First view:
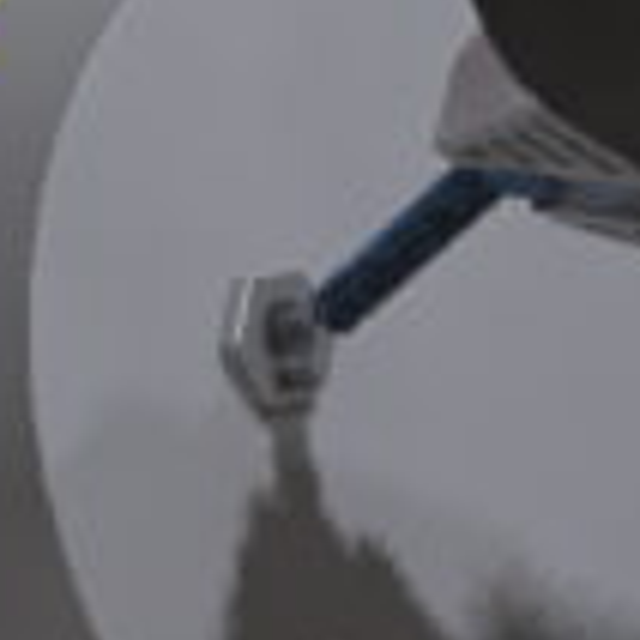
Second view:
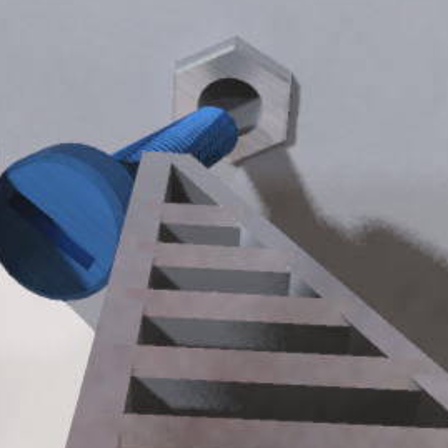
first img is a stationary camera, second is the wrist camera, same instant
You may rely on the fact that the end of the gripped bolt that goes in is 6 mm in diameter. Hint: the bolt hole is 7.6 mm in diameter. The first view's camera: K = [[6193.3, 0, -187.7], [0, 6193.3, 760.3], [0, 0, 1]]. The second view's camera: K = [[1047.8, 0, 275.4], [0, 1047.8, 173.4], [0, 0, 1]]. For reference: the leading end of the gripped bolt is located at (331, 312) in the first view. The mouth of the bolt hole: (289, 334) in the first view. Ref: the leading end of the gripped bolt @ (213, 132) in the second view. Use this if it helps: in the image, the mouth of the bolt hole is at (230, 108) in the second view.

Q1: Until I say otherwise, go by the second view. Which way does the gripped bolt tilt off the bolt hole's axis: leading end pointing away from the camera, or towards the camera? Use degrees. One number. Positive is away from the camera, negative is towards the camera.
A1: 13
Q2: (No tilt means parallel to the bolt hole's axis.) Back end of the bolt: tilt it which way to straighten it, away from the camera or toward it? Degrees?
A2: Away from the camera, 13°
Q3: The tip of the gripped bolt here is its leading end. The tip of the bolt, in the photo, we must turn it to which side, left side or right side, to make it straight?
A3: left
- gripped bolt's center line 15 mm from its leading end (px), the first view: (409, 242)
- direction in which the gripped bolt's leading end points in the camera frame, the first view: [-0.46, 0.41, 0.78]
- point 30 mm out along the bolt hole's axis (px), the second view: (201, 255)
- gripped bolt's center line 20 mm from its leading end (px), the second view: (144, 174)
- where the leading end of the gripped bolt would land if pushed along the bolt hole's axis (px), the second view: (219, 101)
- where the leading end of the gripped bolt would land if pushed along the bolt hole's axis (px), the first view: (281, 323)
